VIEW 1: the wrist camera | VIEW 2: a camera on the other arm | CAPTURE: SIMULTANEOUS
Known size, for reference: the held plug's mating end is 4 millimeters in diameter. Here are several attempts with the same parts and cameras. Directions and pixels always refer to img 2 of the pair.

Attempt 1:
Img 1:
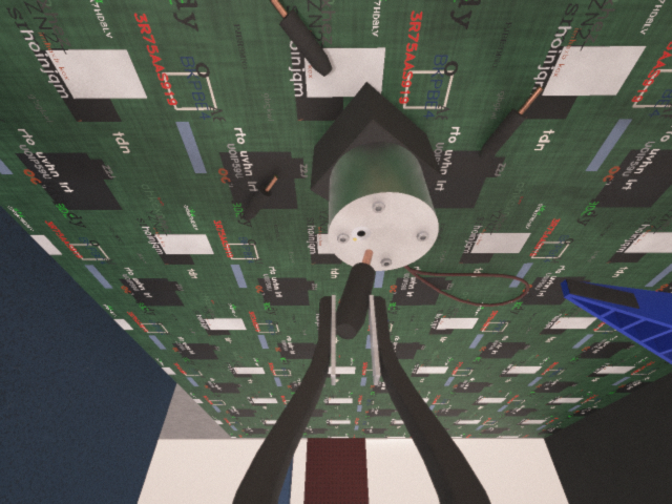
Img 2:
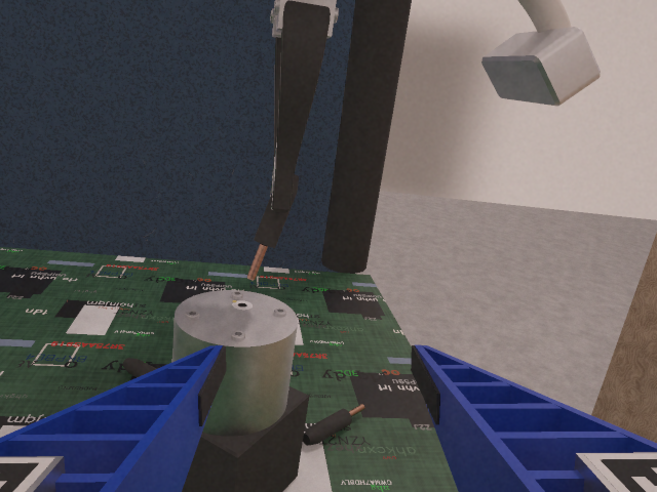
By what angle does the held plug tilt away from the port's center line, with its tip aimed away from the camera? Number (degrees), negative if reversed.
-14
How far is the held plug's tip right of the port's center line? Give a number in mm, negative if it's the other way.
2.6
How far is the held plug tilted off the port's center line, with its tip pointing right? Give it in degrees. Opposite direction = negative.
-16
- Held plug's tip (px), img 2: [250, 279]
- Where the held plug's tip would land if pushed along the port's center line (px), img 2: [247, 308]
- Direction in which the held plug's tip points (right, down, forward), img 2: [-0.37, 0.93, 0.03]

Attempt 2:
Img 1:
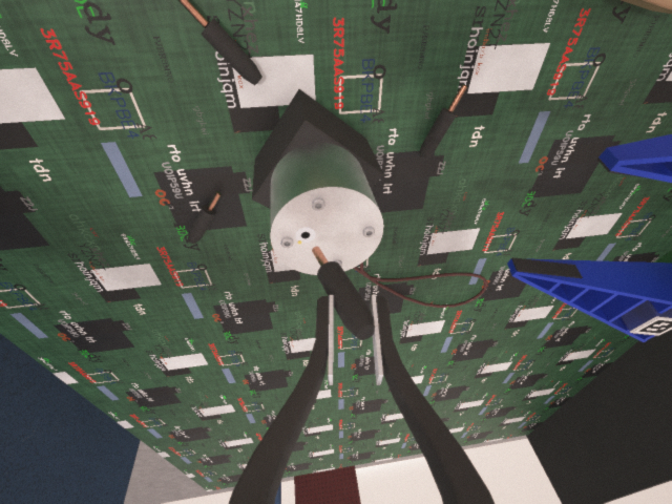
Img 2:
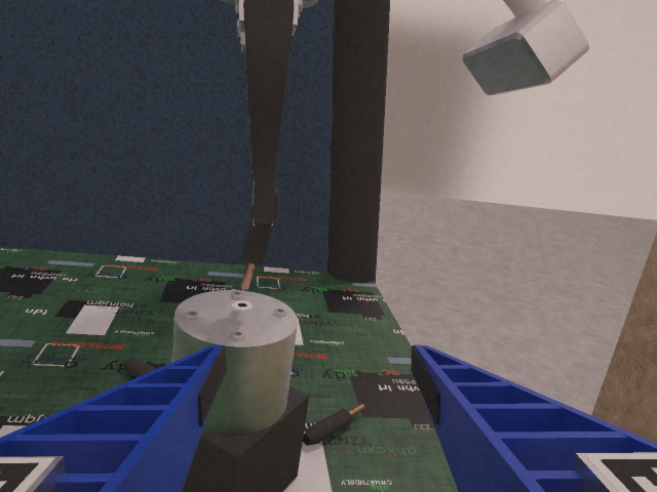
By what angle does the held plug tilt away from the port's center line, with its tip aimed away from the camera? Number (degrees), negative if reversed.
13
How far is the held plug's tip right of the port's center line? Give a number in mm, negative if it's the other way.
0.2
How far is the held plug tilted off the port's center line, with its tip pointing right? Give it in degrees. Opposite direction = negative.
-7
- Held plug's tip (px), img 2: [244, 287]
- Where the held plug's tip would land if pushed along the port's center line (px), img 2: [242, 308]
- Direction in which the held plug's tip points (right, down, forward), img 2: [-0.28, 0.82, 0.50]

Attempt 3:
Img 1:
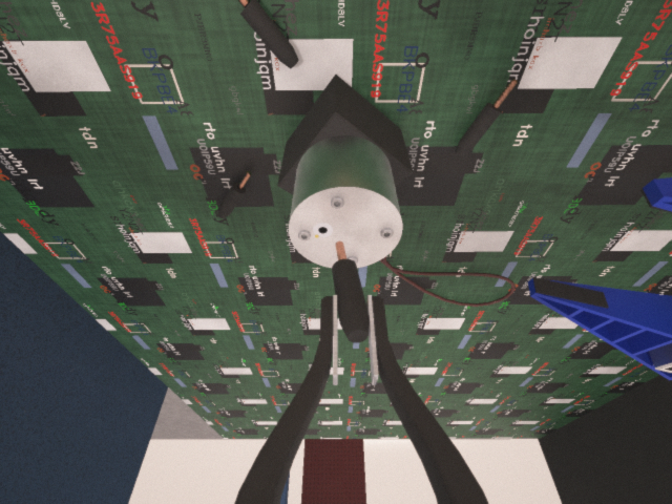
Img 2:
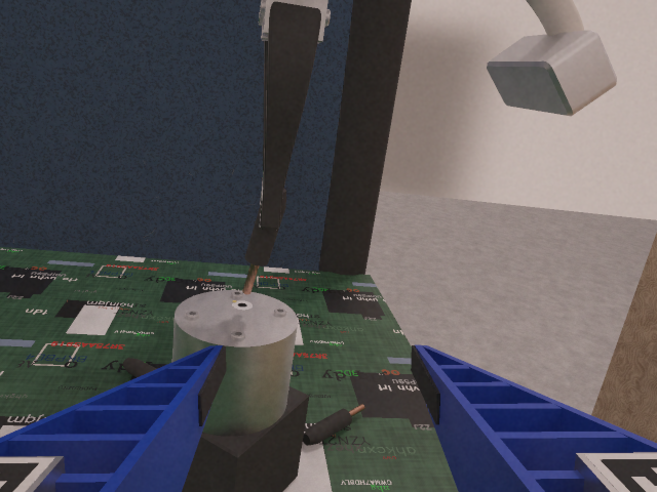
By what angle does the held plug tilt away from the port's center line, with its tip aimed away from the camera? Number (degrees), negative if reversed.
6
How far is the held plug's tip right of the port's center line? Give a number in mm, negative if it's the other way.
1.2
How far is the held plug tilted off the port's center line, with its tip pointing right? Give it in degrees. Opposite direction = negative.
-10
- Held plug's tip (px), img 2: [246, 293]
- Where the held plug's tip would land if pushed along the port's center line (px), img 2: [244, 312]
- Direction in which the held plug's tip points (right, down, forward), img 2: [-0.32, 0.87, 0.38]
